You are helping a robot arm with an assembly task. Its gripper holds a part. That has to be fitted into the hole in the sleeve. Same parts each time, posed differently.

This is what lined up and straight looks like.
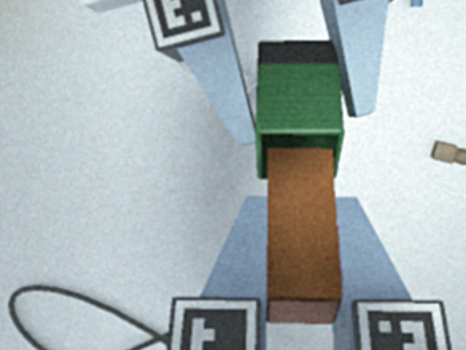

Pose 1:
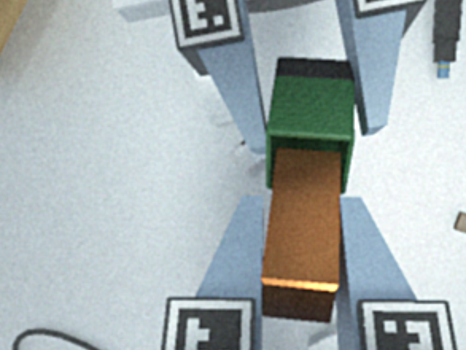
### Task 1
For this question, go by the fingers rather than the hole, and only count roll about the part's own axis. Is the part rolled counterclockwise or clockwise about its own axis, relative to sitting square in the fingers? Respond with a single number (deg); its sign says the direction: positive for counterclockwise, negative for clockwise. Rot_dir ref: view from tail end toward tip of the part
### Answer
-0.4

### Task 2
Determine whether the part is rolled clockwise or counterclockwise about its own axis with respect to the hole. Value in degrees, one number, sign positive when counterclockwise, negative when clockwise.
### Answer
0.0

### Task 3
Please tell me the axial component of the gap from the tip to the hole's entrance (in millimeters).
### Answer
0.2

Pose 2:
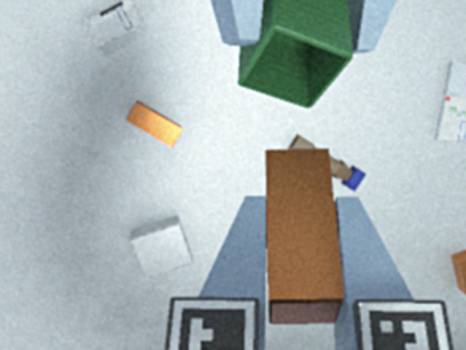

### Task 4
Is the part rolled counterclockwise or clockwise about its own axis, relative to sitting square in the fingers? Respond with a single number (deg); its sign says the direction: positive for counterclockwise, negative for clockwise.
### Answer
0.0

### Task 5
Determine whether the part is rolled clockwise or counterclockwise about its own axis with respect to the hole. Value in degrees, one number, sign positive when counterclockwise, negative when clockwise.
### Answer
25.7

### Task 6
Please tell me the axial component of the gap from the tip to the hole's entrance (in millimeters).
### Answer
16.2
